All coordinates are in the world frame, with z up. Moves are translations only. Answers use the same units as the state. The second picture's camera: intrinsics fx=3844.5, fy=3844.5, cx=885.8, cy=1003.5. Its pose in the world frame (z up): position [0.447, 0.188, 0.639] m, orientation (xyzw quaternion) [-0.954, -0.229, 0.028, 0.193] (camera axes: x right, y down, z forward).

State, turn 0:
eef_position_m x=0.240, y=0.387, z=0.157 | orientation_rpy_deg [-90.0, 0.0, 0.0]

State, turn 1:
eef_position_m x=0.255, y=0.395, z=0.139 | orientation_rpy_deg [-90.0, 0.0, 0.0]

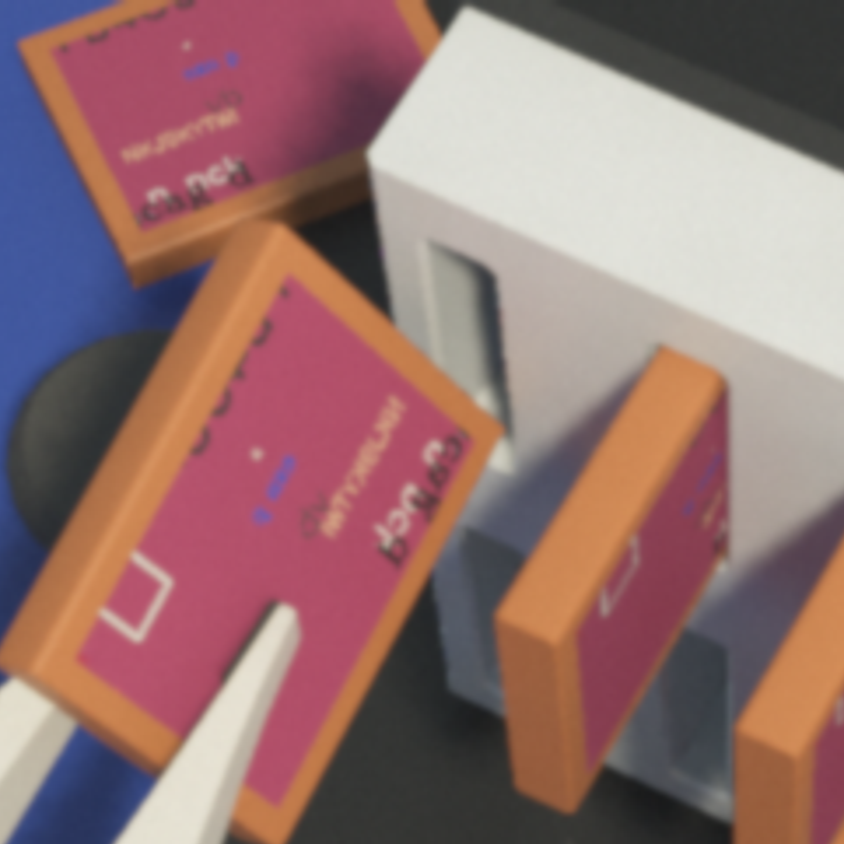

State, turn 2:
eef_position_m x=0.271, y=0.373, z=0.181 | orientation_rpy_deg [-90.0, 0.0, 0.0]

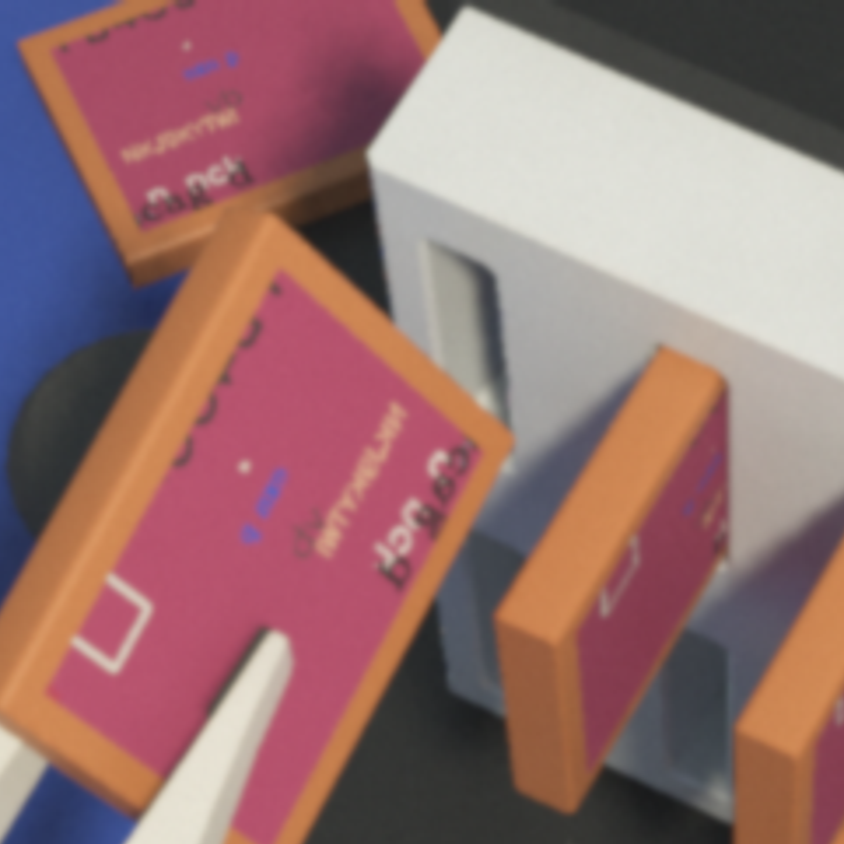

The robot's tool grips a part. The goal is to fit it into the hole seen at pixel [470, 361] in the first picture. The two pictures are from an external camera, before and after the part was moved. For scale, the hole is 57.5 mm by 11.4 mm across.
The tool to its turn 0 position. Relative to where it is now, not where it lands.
x=-0.031, y=0.014, z=-0.024

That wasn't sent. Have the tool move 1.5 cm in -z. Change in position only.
x=0.000, y=0.000, z=-0.015
